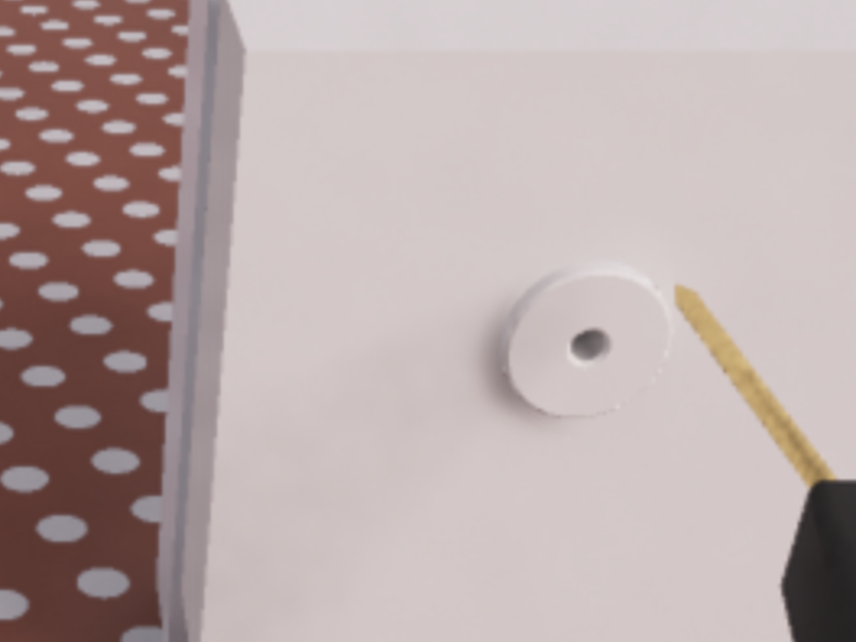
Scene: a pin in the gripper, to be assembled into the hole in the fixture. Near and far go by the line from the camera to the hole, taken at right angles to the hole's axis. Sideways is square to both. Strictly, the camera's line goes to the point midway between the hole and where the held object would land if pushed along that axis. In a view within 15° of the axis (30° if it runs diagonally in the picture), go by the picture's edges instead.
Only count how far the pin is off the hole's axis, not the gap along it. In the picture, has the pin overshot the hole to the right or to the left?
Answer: It has overshot to the right.
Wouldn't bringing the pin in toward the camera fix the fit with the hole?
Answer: No
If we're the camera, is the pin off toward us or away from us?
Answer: toward us
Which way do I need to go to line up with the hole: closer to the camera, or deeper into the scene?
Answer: Deeper into the scene.
